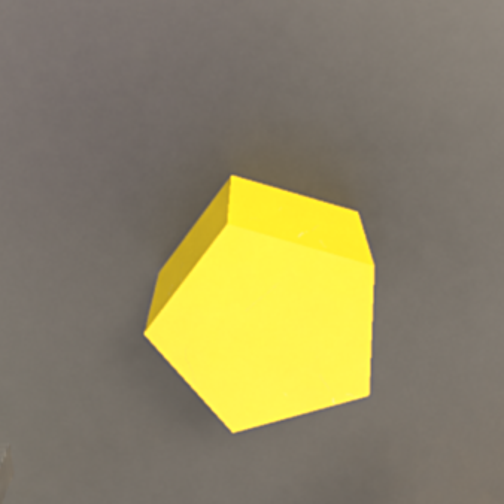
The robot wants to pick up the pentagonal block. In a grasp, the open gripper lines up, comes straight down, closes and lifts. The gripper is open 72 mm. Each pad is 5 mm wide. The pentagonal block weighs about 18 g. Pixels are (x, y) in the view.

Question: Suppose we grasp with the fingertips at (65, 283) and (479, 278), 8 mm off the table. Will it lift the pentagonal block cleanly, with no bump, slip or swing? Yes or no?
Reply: Yes
